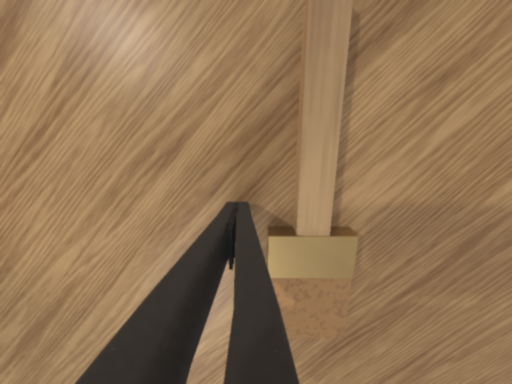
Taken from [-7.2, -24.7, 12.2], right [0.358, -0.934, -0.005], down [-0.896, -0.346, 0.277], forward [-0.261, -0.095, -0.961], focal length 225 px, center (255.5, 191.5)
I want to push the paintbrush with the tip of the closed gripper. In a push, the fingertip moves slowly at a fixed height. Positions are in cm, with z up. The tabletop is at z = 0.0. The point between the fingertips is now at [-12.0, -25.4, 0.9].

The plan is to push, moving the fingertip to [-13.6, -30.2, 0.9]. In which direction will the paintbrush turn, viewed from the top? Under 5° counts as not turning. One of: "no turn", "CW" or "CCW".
CCW

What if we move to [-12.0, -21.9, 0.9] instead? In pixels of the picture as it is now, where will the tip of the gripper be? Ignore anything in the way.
[173, 194]

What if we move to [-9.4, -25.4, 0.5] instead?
[254, 172]
